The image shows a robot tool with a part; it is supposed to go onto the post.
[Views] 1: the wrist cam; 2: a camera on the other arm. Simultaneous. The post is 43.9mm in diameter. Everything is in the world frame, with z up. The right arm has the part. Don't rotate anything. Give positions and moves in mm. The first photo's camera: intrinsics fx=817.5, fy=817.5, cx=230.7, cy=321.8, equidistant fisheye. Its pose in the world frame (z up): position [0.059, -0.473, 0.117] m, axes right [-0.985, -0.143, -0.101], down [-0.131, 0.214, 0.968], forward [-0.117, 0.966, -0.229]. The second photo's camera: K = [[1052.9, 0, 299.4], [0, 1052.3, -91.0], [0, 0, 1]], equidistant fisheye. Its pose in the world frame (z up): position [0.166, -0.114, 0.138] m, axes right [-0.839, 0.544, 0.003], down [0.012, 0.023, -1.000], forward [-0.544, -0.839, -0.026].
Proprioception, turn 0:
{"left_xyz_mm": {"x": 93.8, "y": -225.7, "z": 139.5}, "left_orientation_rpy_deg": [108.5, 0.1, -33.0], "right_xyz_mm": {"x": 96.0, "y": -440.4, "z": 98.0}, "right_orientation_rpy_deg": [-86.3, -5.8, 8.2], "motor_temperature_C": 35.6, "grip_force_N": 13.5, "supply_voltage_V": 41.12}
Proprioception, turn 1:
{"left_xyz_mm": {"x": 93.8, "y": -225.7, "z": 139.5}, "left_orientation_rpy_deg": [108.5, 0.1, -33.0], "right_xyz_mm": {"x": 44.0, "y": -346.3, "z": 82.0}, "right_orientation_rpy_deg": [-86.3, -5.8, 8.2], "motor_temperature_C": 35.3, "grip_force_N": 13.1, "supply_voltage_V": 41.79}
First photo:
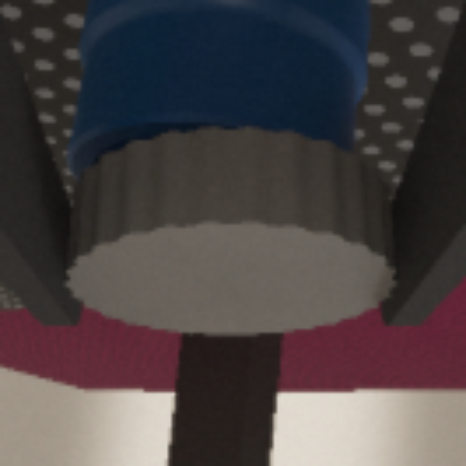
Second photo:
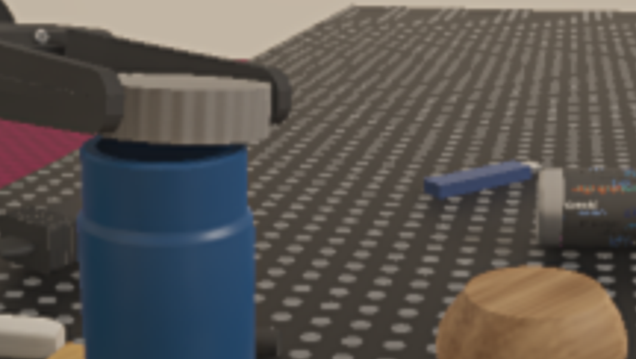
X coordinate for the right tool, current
44.0
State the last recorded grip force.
13.1 N
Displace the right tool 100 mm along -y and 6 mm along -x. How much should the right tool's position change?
{"x": -6.0, "y": -100.0, "z": 0.0}
